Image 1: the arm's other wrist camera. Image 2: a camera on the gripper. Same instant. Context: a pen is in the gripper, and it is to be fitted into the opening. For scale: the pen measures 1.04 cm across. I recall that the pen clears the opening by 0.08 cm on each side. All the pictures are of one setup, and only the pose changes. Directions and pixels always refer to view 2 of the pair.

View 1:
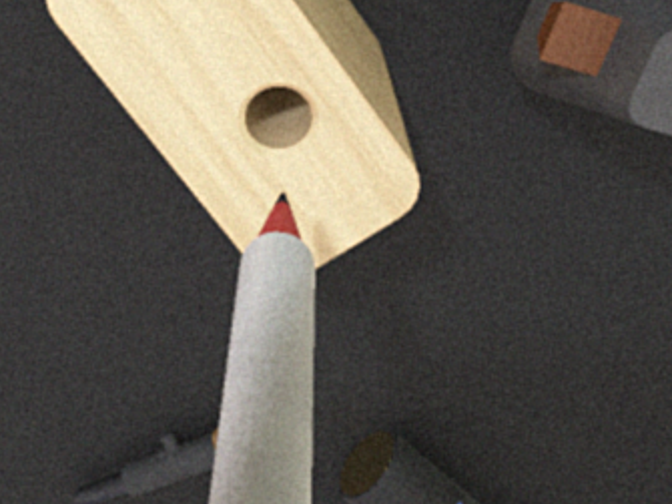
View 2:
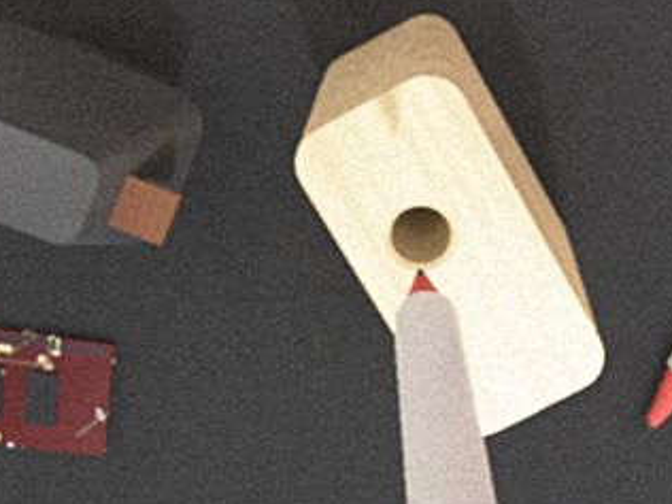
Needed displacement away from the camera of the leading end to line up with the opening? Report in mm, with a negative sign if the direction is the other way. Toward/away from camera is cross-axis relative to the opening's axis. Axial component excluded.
+2.4
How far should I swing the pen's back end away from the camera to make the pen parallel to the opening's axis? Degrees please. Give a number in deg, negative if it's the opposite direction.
0

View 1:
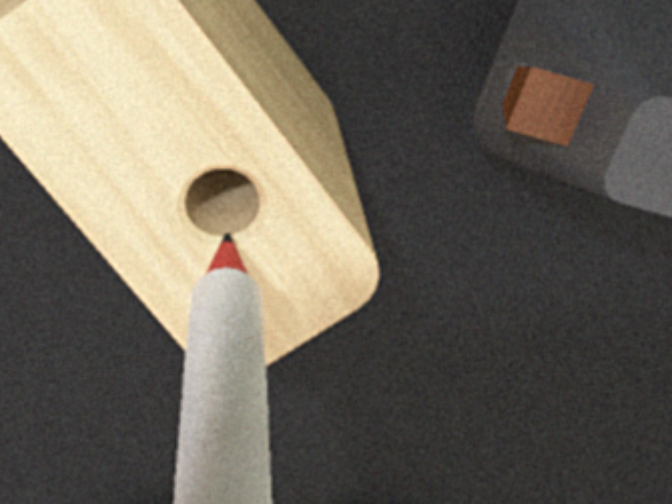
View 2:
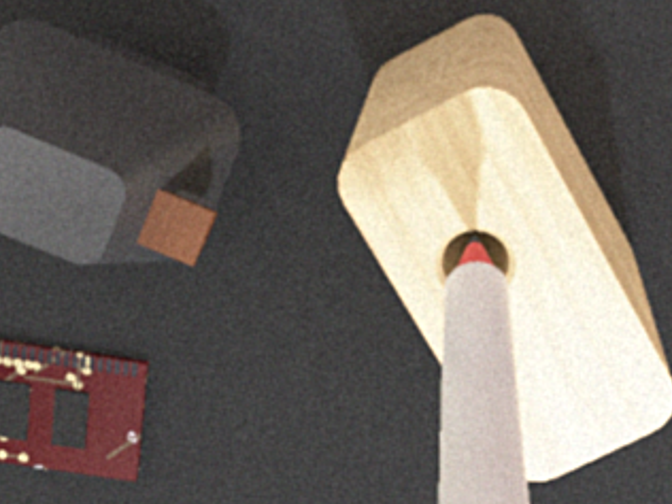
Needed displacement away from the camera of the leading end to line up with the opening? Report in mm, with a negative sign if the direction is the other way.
+5.0
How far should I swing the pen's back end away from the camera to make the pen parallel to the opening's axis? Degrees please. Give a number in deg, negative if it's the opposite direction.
-2

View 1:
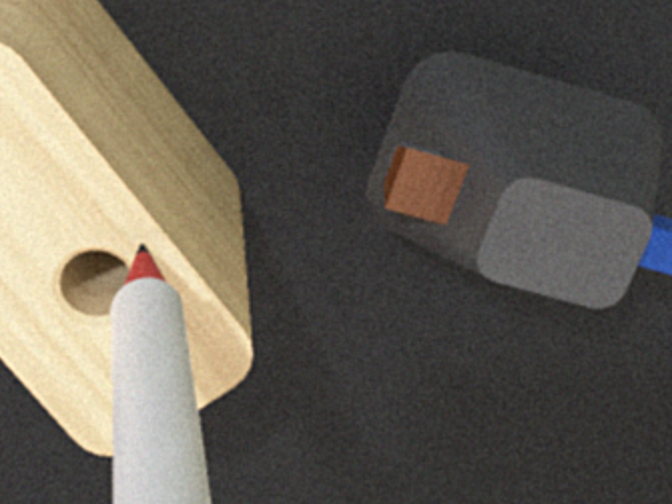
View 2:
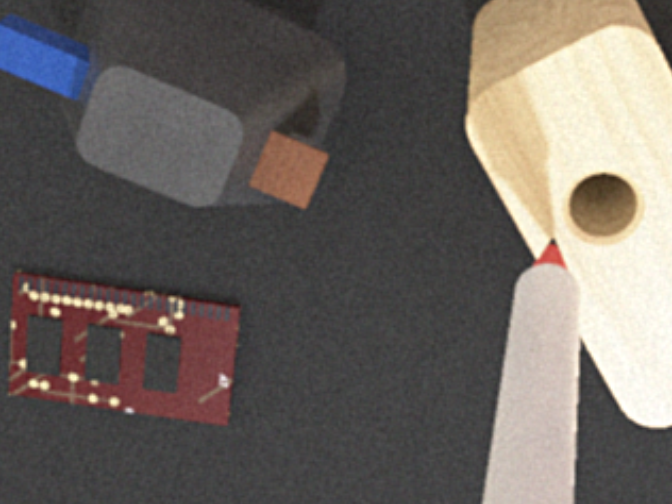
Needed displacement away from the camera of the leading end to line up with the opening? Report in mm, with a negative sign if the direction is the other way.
-4.5
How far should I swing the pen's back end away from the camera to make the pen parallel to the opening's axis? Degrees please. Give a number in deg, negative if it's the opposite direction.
+1

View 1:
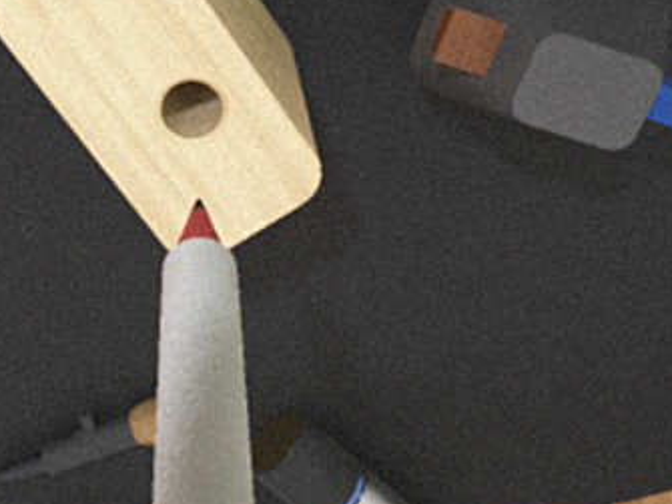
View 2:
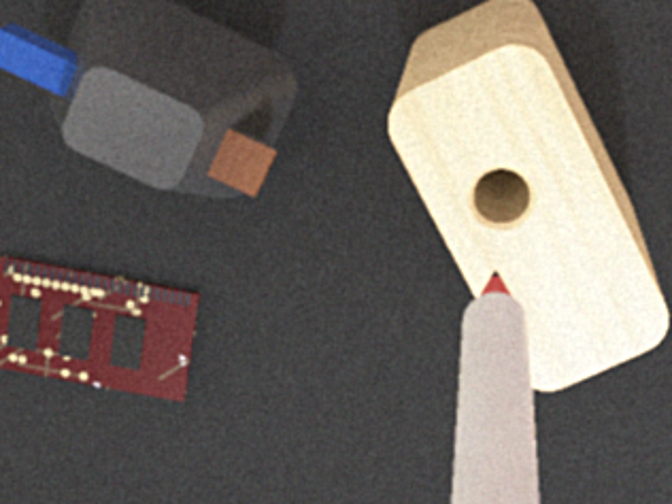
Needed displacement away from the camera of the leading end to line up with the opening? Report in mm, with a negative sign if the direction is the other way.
-1.0
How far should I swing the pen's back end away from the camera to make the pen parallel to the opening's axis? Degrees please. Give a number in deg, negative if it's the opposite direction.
0

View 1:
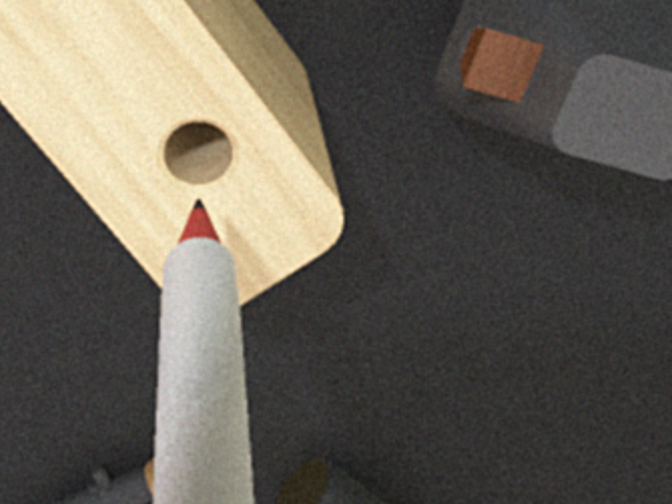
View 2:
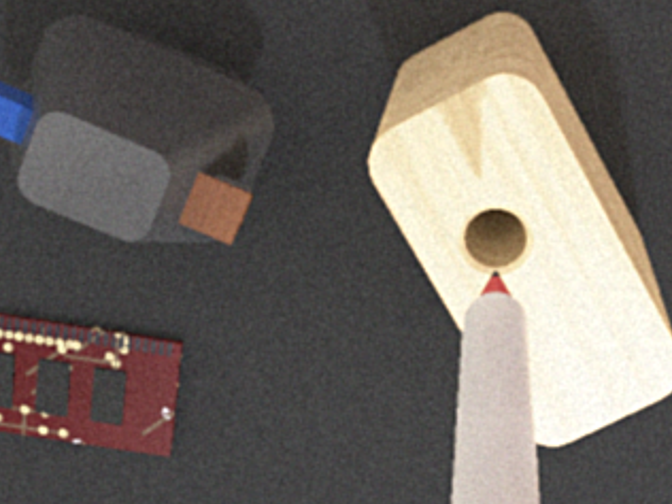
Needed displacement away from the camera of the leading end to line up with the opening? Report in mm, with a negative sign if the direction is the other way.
0.0
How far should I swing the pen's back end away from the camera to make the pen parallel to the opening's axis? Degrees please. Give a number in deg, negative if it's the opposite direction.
0
